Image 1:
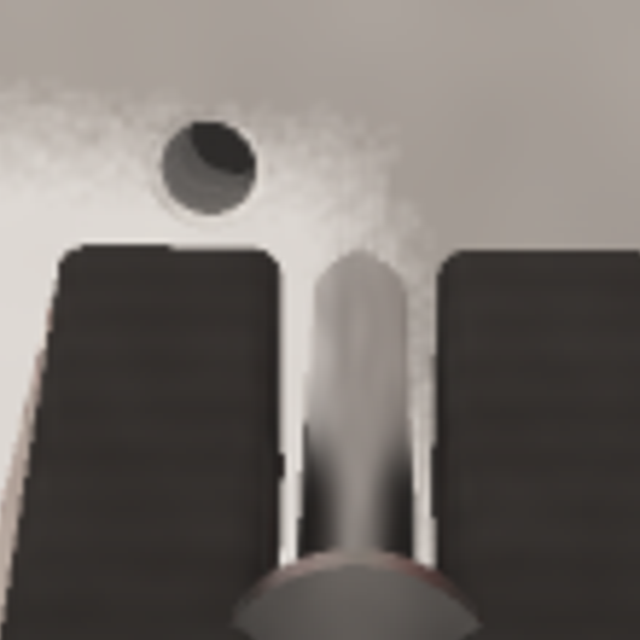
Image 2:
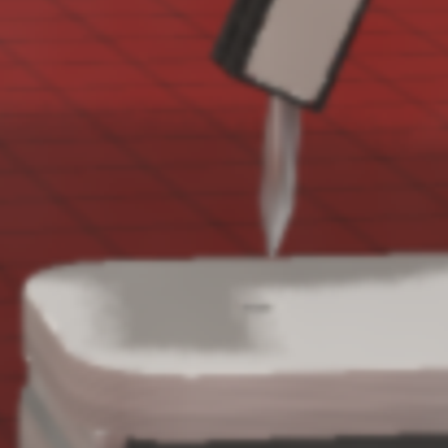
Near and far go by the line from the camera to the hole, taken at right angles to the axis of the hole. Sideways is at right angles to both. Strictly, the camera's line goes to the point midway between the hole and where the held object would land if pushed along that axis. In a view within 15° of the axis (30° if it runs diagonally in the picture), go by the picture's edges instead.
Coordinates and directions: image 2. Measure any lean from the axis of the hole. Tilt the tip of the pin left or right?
Right
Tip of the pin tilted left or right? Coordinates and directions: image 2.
Left
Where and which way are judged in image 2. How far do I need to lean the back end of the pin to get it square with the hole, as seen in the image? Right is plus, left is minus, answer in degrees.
-2°
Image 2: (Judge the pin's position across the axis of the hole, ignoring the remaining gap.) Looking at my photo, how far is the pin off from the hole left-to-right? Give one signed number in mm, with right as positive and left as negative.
+1.2 mm
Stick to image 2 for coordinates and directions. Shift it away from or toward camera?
Toward
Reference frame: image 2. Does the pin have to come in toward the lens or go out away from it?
in
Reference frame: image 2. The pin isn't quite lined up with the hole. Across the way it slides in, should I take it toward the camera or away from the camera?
toward
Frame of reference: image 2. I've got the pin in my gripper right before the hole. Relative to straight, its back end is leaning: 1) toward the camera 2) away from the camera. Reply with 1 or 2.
2
